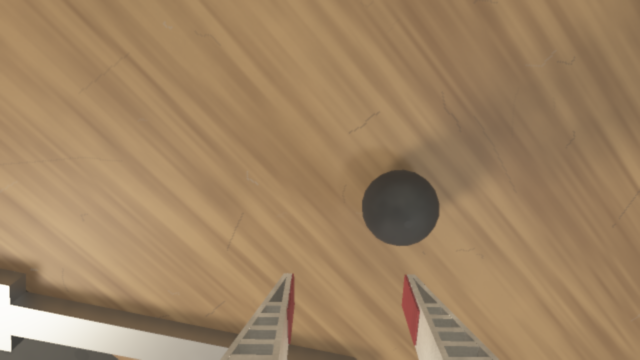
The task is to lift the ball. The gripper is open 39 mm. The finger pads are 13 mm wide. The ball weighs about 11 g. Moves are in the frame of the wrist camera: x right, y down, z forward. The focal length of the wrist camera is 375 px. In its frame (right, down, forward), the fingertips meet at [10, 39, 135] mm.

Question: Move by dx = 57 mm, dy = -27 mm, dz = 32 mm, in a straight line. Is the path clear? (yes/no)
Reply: no
